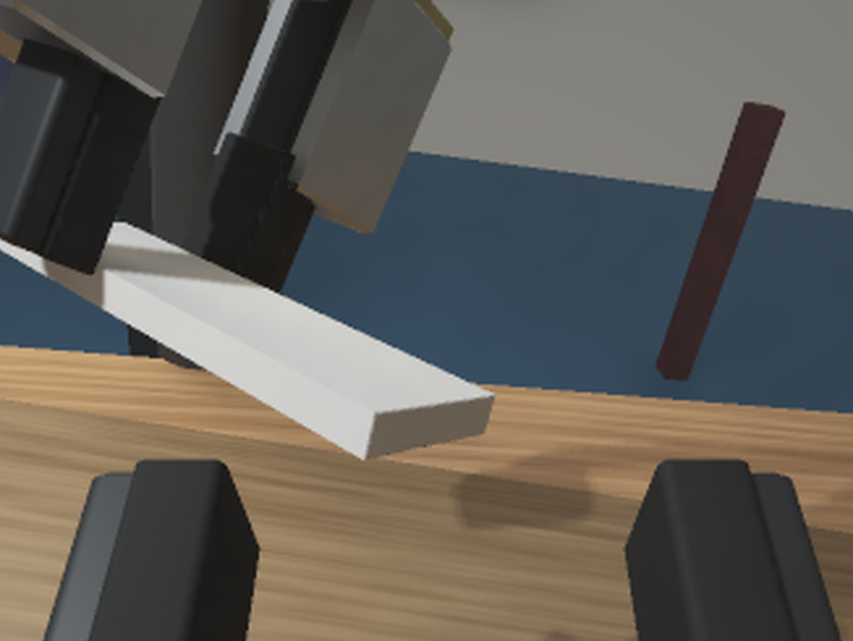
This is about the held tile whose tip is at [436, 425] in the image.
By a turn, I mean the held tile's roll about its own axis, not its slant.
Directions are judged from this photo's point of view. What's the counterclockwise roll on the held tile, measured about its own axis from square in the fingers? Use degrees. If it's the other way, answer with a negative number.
17.5

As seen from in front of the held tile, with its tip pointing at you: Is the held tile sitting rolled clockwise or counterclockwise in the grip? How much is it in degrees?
17.5° counterclockwise

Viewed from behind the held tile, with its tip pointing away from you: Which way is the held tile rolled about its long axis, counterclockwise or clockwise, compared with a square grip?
clockwise
